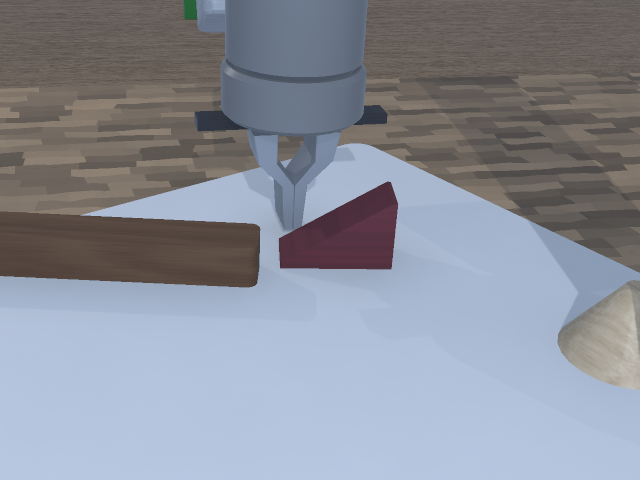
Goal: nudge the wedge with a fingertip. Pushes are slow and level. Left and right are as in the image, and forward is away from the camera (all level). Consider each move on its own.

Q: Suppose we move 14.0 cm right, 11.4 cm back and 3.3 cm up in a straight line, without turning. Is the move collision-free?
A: No

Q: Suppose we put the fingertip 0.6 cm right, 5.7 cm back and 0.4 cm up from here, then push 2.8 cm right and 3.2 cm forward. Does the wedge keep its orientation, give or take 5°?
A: No

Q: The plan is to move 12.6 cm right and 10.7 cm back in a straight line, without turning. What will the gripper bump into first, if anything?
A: The wedge
